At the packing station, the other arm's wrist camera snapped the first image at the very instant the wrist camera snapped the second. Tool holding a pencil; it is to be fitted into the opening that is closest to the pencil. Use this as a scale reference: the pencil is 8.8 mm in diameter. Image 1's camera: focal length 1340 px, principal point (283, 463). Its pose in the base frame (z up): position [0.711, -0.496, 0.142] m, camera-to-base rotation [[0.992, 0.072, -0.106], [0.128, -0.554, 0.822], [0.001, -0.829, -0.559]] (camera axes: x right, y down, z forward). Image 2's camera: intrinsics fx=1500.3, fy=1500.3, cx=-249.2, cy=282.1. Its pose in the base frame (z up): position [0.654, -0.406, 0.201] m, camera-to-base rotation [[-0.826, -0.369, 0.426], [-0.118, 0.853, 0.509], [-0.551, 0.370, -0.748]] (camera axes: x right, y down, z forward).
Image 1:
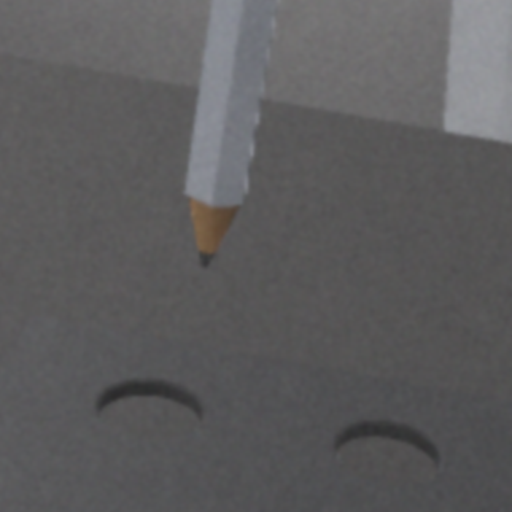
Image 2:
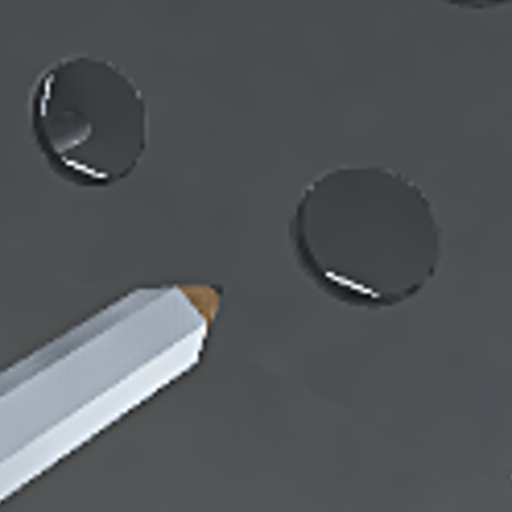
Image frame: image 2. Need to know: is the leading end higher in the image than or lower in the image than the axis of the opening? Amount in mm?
higher, 0.3 mm

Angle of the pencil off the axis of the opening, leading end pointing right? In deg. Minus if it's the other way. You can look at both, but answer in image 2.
3

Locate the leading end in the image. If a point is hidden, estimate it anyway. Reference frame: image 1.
(204, 266)

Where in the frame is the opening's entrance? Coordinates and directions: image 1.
(151, 408)

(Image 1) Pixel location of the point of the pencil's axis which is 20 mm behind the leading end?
(226, 125)

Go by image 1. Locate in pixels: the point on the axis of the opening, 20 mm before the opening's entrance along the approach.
(161, 285)

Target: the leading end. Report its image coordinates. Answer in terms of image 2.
(220, 290)

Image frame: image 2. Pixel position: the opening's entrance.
(362, 236)

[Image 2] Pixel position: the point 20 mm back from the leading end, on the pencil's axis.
(115, 359)

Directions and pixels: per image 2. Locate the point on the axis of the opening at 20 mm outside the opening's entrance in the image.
(288, 296)

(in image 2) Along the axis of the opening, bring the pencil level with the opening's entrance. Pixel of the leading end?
(313, 221)

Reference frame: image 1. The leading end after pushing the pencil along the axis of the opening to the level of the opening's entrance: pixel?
(189, 413)
